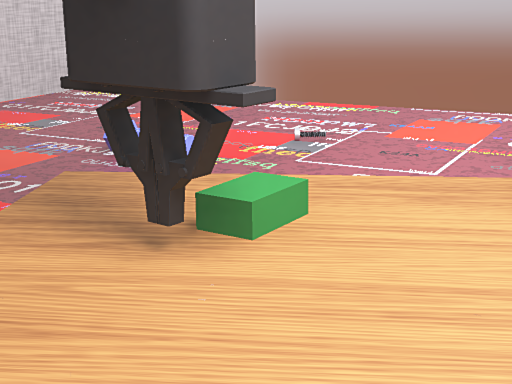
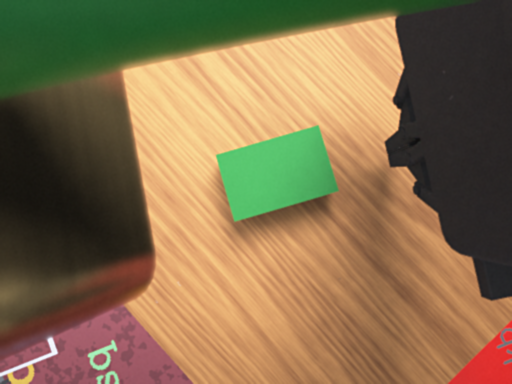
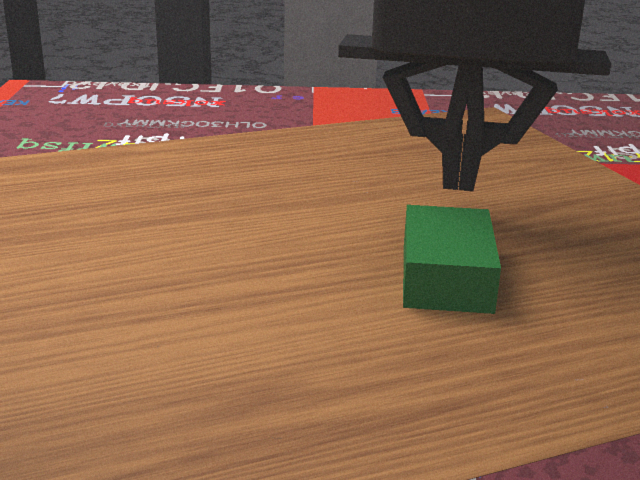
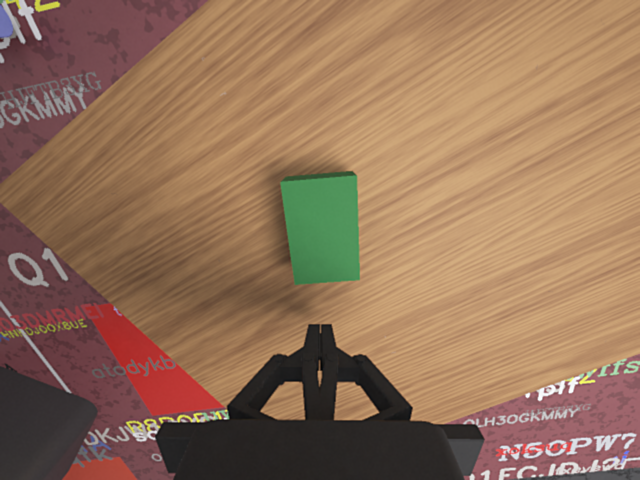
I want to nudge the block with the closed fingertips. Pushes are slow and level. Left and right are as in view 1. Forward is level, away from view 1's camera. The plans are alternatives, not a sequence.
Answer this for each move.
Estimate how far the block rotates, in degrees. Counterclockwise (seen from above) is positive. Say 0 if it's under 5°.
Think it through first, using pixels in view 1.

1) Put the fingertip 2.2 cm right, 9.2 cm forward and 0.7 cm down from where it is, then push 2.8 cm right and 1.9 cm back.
Center of mass: (253, 203)
Path: (220, 188) to (266, 195)
Looking along the push, its line passes 2.2 cm left of the center of mass.
Pushing on the left turns it clockwise.
Answer: -32

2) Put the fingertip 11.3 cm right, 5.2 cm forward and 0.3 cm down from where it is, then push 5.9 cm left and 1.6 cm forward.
Center of mass: (253, 203)
Path: (380, 196) to (272, 190)
Looking along the push, its line passes 2.0 cm right of the center of mass.
Pushing on the right turns it counterclockwise.
Answer: 38

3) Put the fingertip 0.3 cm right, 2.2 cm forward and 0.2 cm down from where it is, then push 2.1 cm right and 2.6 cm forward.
Center of mass: (253, 203)
Path: (177, 213) to (219, 199)
Looking along the push, its line passes 1.3 cm left of the center of mass.
Pushing on the left turns it clockwise.
Answer: -11
